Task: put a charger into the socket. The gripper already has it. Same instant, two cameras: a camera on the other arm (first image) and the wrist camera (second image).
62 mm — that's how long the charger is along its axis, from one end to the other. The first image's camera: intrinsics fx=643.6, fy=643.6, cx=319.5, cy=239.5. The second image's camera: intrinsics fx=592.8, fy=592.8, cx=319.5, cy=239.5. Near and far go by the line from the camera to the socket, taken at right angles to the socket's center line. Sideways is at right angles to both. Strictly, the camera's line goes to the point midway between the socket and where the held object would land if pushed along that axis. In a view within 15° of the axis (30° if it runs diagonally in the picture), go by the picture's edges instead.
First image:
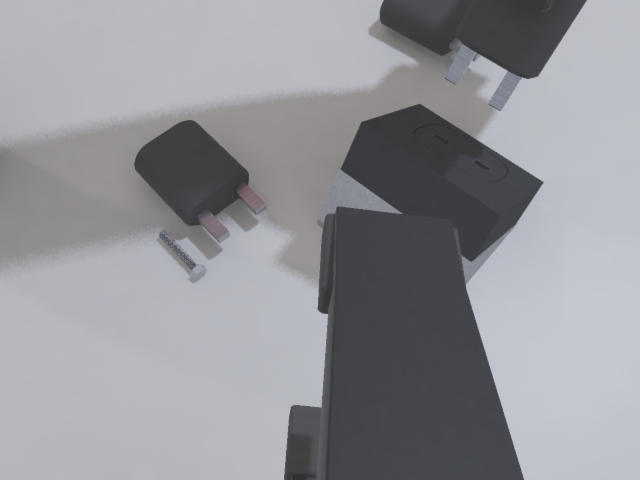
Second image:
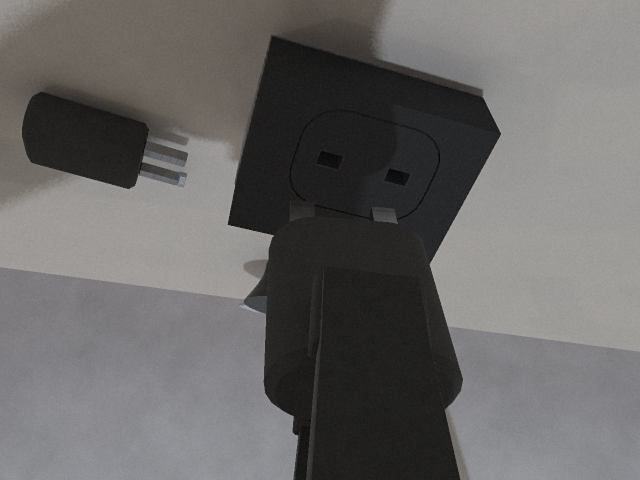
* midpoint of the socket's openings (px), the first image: (461, 151)
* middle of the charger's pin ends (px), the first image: (472, 94)
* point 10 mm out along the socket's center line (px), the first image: (472, 132)
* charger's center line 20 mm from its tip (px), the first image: (497, 52)
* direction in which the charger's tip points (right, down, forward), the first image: [-0.38, 0.75, 0.55]
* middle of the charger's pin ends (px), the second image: (341, 209)
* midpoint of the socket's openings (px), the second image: (363, 169)
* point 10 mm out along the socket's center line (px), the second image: (366, 187)
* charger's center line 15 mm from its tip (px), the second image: (346, 243)
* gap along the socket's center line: 2.5 cm
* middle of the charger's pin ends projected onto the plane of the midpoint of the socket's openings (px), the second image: (339, 161)
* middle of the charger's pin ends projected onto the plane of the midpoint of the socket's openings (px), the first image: (447, 141)

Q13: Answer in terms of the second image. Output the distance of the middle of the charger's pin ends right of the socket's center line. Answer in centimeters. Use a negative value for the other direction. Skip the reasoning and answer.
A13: -0.7

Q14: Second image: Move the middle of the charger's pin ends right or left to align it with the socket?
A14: right

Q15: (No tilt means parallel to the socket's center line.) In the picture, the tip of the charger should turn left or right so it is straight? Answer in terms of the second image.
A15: right

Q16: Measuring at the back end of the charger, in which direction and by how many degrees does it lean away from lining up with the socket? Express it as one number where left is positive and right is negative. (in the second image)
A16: -2°

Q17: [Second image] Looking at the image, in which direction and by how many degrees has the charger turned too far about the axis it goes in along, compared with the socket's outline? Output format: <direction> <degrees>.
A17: counterclockwise 9

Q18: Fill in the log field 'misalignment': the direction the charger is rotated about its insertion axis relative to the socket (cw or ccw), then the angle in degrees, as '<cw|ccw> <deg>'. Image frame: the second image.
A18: ccw 9

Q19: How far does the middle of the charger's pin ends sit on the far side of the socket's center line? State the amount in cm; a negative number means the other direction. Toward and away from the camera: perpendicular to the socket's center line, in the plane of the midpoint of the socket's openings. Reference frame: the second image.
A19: -0.4

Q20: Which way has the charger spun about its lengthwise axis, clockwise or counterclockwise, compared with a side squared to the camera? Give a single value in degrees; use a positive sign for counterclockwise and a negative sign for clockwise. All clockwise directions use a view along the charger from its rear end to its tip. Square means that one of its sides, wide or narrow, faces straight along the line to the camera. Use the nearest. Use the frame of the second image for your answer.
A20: -15
